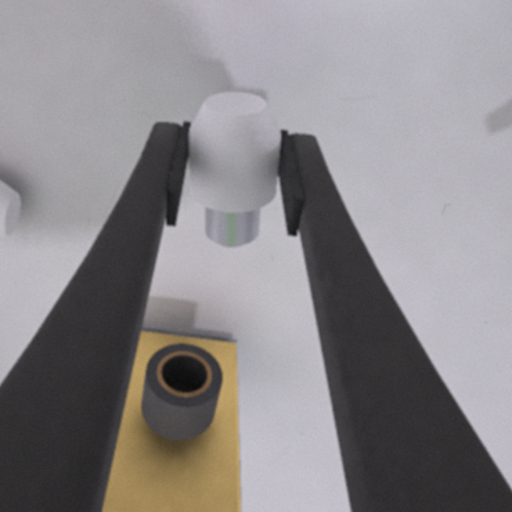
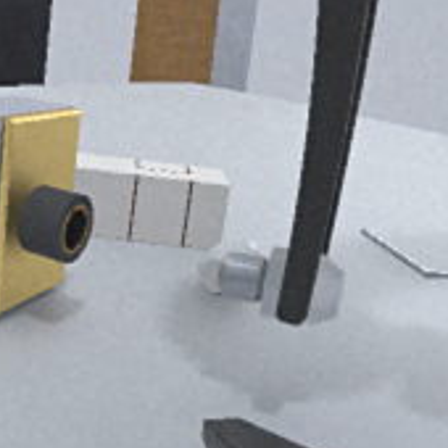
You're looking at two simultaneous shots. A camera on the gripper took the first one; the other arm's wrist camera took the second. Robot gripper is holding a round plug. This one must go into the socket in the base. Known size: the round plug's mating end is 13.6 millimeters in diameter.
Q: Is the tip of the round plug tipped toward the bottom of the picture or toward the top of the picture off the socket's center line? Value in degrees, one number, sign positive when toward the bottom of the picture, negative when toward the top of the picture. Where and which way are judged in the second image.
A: +5
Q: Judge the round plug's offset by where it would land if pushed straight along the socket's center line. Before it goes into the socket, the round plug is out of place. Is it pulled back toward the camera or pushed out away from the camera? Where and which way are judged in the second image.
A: Pulled back
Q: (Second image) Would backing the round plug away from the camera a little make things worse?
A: No
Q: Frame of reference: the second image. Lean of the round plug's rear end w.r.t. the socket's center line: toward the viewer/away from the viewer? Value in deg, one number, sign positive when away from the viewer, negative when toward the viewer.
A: +8
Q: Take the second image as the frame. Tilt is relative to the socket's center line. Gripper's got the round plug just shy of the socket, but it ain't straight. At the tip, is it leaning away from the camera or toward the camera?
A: Toward
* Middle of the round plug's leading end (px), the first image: (231, 236)
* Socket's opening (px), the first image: (184, 373)
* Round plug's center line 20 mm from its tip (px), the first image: (233, 166)
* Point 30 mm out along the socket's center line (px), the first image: (198, 297)
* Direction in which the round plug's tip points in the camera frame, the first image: [-0.01, 0.86, 0.51]
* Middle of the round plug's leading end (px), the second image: (220, 272)
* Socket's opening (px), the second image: (75, 229)
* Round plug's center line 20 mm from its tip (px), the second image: (287, 285)
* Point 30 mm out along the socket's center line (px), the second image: (158, 252)
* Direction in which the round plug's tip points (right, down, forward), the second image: [-0.91, -0.16, 0.39]
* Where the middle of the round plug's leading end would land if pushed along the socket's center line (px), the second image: (67, 228)
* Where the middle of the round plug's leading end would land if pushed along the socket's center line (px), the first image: (201, 378)
